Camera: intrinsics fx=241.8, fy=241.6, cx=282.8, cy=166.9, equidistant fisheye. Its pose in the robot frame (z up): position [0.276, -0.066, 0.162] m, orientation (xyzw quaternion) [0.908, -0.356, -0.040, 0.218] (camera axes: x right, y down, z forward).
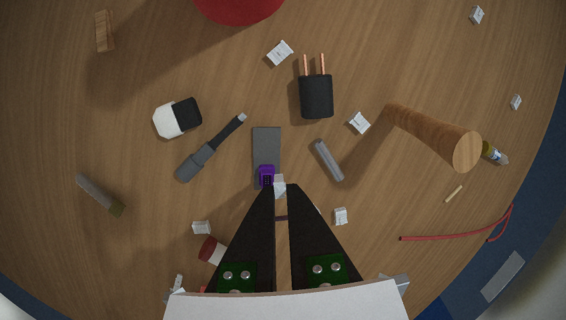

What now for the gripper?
Tilt the gripped connector's rear end 4° right and 3° farther from the camera, pivoting on its leading end. Roll it 8° clockwise, as seen from its rear end. Move the gripped connector 10 mm left and 6 mm farther from the camera. Then guide it straight in.
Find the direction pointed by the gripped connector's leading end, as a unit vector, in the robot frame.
[0.02, -0.08, -1.00]
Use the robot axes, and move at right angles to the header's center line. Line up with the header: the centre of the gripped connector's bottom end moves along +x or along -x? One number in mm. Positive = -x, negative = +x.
+11
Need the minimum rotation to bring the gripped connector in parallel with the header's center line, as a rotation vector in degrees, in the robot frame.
[5, 1, 0]
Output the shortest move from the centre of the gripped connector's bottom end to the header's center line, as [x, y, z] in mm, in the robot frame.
[-11.1, 1.5, 0.0]
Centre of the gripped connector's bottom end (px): [279, 180]
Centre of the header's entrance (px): [267, 181]
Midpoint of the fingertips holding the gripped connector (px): [280, 186]
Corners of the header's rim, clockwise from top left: [262, 174], [271, 174], [271, 187], [262, 187]
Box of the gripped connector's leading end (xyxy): [274, 173, 284, 187]
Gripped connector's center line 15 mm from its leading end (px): [279, 189]
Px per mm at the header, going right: 1.2
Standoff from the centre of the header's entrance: 11 mm
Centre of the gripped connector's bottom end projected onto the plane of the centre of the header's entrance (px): [278, 173]
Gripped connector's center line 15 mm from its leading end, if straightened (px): [280, 190]
